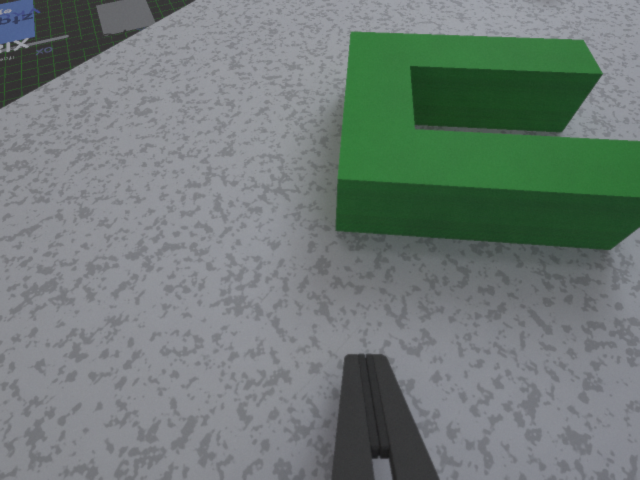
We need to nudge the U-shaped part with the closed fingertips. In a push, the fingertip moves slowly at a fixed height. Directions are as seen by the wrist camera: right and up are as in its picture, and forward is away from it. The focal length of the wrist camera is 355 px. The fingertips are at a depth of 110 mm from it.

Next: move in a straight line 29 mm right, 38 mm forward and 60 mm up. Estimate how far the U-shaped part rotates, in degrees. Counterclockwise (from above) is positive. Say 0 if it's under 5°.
0

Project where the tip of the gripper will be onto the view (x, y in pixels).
(422, 184)

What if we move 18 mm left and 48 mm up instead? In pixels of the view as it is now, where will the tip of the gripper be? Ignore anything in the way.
(307, 204)
